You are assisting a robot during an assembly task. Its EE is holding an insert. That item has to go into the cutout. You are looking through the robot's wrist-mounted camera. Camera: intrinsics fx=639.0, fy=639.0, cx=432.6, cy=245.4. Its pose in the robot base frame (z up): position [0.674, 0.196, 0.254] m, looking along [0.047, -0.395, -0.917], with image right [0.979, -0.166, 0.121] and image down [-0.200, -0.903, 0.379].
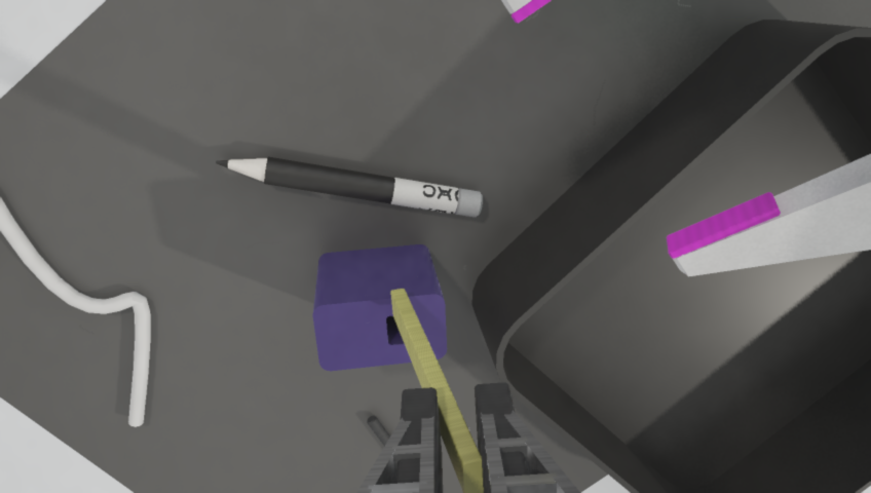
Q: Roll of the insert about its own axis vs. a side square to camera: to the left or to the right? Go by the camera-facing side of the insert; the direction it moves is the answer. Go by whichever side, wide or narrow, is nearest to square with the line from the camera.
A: Right

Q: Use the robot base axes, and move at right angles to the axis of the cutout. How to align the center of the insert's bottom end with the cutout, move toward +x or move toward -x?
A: -x

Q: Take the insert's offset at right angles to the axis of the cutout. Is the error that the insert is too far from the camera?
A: No

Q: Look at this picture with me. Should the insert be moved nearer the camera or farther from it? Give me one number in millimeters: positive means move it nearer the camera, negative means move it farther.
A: -12.5 mm

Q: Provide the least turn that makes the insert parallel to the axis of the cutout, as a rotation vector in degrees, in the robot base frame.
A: [-4, -7, 0]

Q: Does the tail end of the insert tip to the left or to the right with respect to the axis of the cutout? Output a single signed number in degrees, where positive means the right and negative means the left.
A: 7

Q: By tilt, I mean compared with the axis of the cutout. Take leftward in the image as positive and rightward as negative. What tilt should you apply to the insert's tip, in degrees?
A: -7°

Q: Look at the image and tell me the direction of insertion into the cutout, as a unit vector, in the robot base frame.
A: [0.00, 0.00, -1.00]

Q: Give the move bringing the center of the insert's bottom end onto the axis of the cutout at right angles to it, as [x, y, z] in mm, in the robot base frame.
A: [-3.1, -12.3, 0.0]

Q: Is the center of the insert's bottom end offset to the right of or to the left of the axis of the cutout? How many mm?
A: Right, 2.4 mm

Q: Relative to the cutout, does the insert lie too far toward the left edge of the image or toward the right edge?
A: It lies too far toward the right edge.

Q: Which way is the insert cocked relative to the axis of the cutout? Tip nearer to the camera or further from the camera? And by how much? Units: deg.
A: Nearer, 4 degrees

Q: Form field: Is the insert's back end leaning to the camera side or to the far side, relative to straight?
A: The back end leans 4° to the far side.

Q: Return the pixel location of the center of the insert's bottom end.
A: (398, 302)

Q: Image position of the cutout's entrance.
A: (395, 330)

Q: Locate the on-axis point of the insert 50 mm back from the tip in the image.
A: (438, 395)

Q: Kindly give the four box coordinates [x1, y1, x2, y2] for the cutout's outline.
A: [385, 314, 405, 345]

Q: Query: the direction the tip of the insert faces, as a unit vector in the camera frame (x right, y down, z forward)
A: [-0.26, -0.41, 0.87]

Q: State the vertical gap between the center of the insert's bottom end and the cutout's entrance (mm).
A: 3.8 mm

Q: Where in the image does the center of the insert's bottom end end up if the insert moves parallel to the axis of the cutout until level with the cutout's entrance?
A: (398, 297)

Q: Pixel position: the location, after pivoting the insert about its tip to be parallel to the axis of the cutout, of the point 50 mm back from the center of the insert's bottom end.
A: (412, 390)

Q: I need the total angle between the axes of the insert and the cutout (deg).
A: 8 degrees
